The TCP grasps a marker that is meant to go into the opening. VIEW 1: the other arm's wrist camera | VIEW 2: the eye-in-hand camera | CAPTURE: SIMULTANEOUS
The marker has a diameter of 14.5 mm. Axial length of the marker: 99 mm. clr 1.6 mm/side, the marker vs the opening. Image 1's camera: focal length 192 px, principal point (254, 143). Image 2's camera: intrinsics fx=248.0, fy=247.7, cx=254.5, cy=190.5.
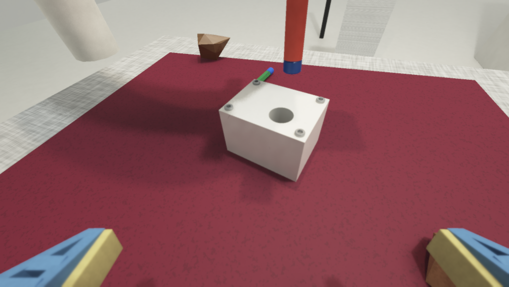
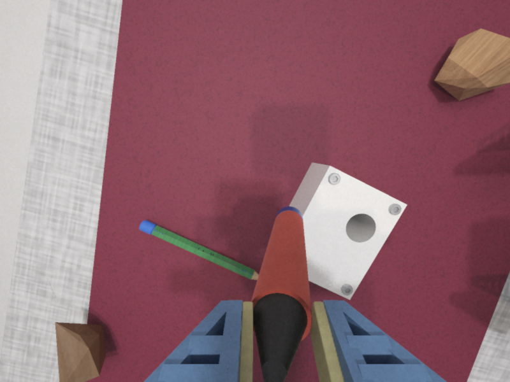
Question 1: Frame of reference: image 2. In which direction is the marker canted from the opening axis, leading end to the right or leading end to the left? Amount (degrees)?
9 degrees right

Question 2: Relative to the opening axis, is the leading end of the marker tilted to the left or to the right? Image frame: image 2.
right

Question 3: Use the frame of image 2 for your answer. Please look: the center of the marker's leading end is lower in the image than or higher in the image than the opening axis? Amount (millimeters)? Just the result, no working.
8.3 mm higher

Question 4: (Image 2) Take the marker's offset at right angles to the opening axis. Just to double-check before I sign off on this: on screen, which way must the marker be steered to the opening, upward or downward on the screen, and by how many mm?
Downward, 8.3 mm

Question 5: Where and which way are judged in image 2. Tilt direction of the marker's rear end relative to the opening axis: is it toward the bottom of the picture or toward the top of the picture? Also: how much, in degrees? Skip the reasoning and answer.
1 degree down
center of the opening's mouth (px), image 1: (281, 114)
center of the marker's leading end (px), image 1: (291, 71)
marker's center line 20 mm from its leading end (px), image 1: (293, 44)
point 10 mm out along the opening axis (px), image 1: (282, 103)
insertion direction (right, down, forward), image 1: [0.04, 0.68, 0.73]
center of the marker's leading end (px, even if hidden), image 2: (289, 218)
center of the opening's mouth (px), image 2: (360, 228)
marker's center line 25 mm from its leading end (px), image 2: (287, 234)
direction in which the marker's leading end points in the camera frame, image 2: [0.16, -0.17, 0.97]
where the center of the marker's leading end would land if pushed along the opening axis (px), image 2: (287, 214)
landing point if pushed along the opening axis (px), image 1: (290, 82)
